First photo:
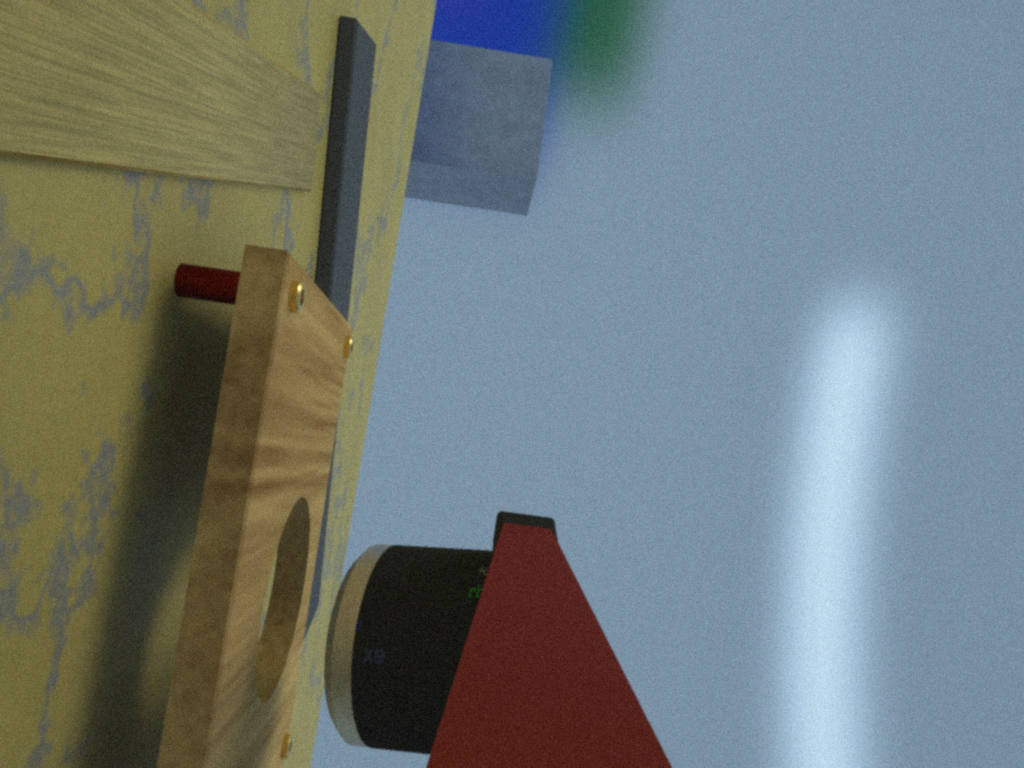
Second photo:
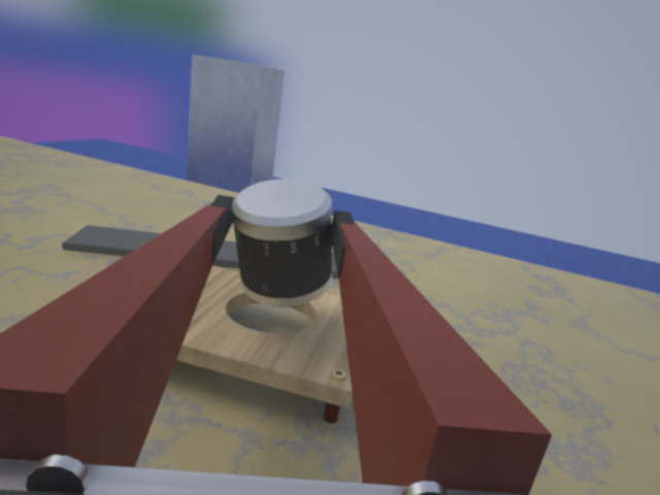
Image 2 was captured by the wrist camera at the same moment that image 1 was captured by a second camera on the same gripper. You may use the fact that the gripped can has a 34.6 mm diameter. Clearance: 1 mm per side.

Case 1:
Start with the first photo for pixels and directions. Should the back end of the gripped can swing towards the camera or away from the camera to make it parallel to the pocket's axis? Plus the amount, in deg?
away, 16°
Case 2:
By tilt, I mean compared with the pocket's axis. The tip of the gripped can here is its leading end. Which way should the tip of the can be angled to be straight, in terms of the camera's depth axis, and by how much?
Toward the camera, 16°
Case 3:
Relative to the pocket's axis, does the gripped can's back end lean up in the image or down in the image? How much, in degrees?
up, 2°
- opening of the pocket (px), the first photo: (285,596)
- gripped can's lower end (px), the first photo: (359,640)
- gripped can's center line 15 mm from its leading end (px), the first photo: (439,647)
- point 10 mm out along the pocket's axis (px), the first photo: (340,603)
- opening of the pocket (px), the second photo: (271,310)
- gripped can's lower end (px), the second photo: (287,282)
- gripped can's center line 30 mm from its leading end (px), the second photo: (282,213)
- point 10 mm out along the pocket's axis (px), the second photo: (274,287)
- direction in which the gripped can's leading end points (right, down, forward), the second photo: [0.01, 0.85, 0.53]
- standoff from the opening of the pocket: 0.0147 m
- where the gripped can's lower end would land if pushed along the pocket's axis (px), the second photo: (282,316)
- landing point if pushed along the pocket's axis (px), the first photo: (277,630)
